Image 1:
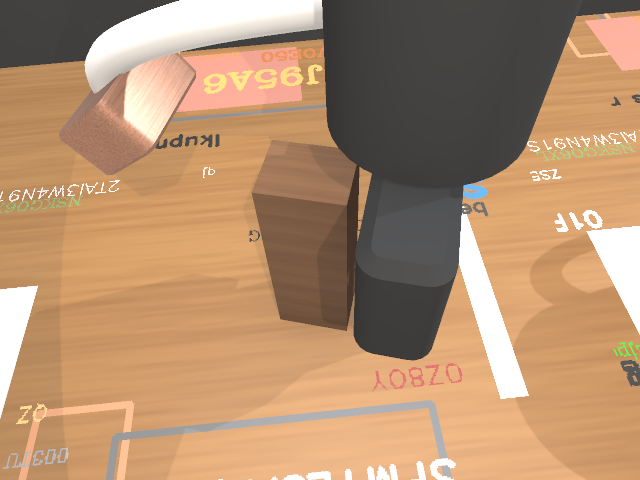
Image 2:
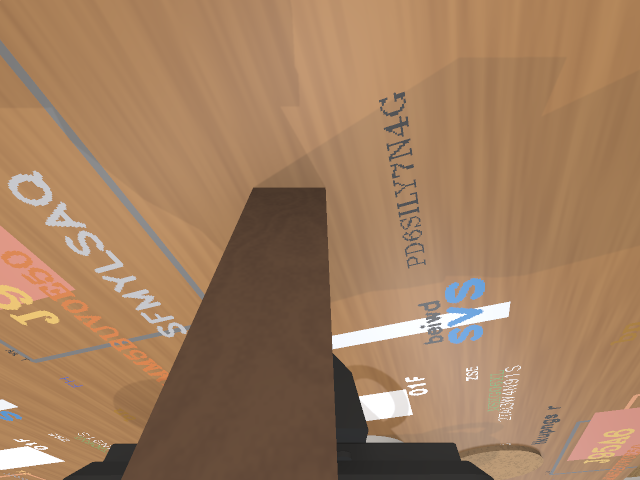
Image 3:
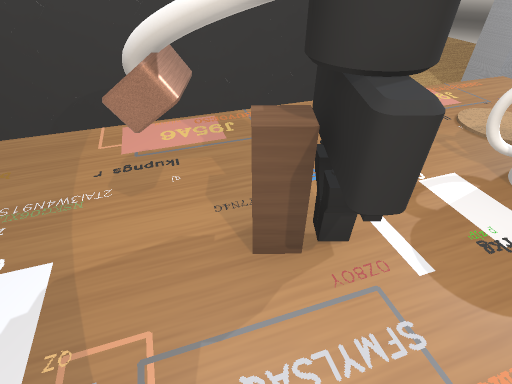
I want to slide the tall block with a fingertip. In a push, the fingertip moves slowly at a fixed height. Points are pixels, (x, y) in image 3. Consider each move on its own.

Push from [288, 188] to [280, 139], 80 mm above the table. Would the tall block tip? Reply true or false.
true

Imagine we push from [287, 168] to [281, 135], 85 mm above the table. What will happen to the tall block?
It starts to tip over.
